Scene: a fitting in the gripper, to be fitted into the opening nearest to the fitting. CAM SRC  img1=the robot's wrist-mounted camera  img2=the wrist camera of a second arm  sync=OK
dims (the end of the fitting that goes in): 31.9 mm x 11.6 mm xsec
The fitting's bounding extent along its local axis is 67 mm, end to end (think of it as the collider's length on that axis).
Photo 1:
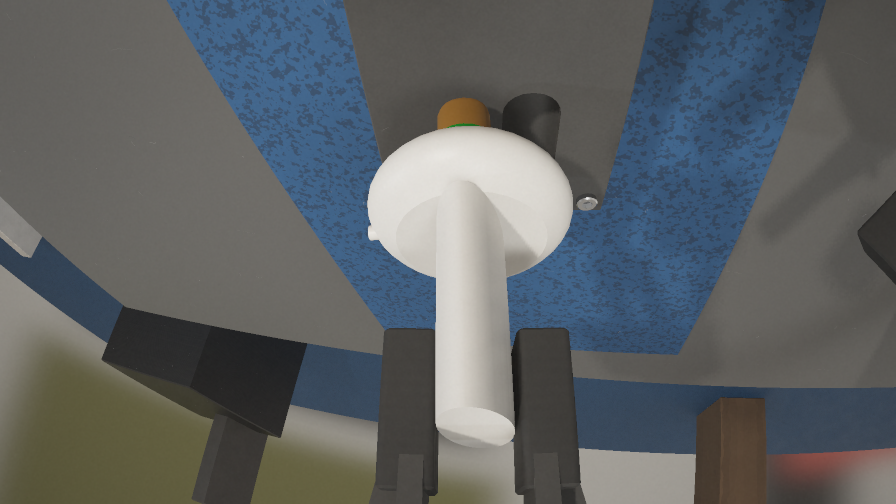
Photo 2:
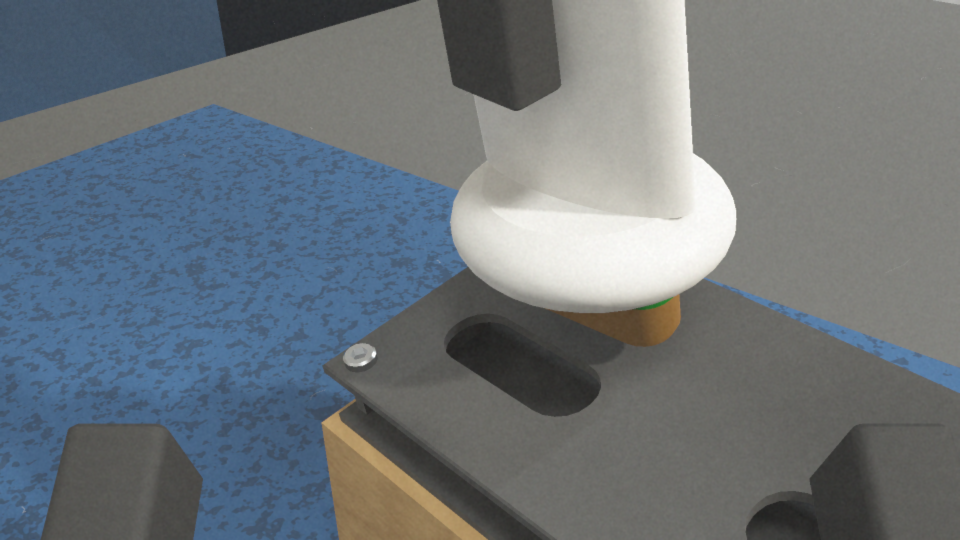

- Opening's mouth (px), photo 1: (529, 144)
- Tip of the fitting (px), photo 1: (468, 144)
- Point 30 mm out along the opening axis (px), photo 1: (540, 242)
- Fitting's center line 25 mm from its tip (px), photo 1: (471, 231)
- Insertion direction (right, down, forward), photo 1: [0.00, -0.85, 0.53]
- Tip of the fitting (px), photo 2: (600, 307)
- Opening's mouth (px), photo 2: (519, 361)
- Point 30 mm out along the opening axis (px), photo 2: (496, 227)
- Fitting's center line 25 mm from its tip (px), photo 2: (584, 192)
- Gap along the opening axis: 5.9 mm
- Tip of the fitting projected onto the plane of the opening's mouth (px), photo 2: (602, 331)
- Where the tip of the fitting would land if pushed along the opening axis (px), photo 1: (468, 127)
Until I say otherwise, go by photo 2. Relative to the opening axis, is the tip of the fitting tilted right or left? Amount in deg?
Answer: 1.7 deg right
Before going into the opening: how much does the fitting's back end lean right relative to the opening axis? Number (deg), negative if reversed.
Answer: -1.7
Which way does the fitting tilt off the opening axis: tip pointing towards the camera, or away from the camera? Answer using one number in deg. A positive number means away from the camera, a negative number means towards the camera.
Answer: -0.6
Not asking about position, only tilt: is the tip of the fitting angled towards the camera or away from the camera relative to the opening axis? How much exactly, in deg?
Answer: 0.6 deg towards
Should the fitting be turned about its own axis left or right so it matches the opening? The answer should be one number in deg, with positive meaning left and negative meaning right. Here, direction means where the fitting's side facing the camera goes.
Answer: 4.3
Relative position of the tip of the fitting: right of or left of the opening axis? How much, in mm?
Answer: 16.0 mm right
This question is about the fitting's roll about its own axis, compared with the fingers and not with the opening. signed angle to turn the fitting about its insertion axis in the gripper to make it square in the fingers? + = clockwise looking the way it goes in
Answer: +7.0°
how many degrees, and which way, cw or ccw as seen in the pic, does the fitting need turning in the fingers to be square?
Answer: 7.0° cw
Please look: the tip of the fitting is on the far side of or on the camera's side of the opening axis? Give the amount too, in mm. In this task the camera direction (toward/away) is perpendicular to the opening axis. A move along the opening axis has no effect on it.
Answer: 5.3 mm to the far side
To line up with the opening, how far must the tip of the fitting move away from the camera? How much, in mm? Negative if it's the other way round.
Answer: -5.3
